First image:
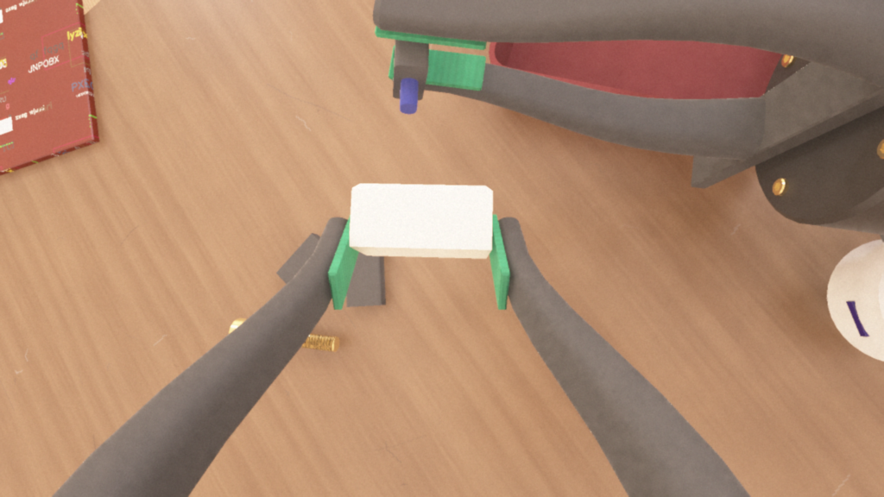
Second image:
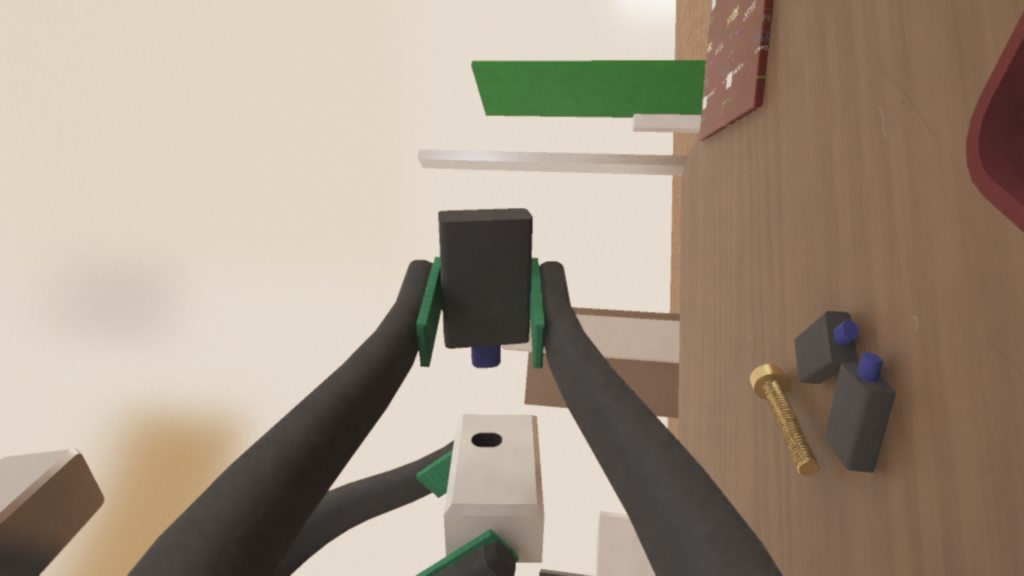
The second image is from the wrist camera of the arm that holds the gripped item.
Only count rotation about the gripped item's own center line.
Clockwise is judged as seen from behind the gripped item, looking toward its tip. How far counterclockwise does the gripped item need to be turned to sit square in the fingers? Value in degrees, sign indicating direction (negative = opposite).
-10
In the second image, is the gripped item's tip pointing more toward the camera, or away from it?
Away
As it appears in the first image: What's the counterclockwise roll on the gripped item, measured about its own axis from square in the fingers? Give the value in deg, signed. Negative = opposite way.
-10
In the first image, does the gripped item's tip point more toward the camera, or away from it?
Toward
